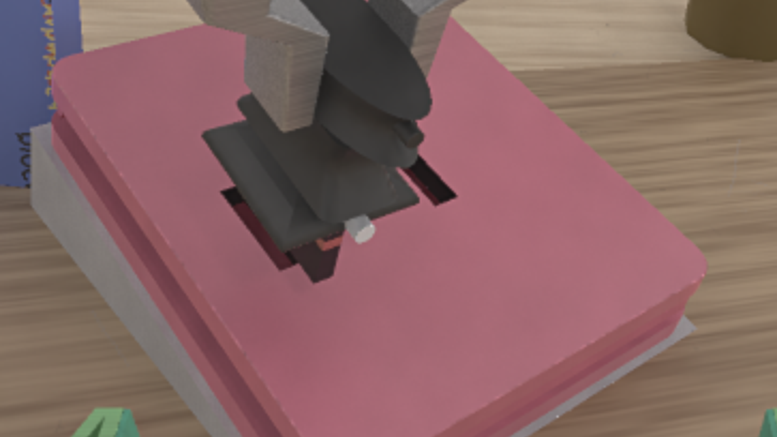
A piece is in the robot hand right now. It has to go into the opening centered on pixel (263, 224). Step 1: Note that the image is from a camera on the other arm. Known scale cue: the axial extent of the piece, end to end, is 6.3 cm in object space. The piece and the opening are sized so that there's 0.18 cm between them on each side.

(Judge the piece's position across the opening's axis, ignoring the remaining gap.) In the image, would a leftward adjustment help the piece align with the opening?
Yes
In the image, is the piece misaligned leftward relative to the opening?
No
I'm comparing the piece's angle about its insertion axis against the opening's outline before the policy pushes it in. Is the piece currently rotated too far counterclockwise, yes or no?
No.
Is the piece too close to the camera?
Yes.
